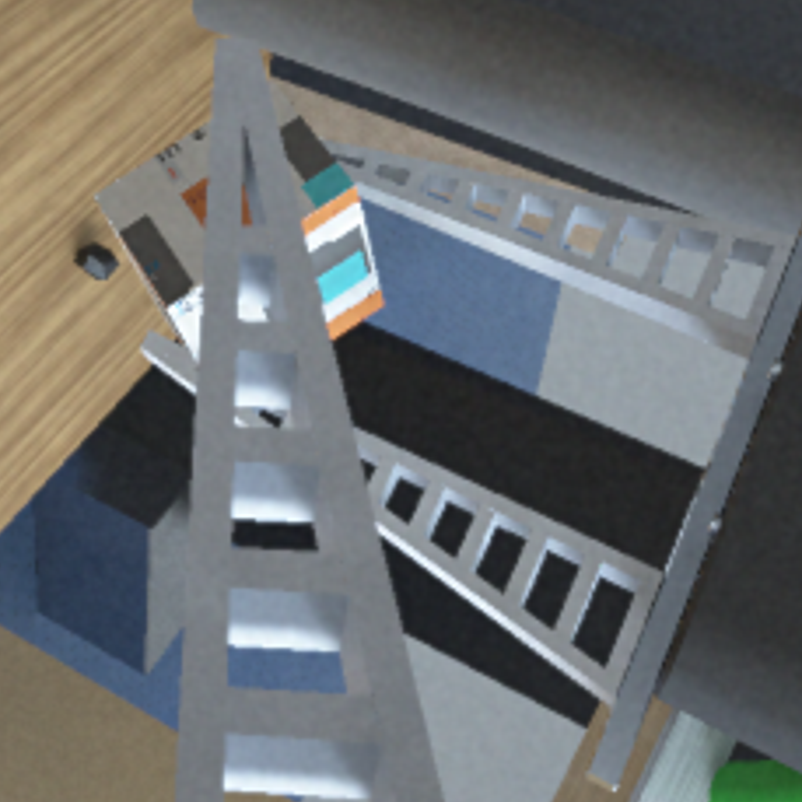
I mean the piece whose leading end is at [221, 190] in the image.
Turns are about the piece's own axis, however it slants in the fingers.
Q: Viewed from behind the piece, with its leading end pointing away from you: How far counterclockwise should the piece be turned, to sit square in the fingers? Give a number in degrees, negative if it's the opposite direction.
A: -30

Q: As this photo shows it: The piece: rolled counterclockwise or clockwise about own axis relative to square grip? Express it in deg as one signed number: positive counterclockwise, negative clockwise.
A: -30

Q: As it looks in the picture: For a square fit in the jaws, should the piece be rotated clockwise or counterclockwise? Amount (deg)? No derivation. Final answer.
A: counterclockwise, 30°
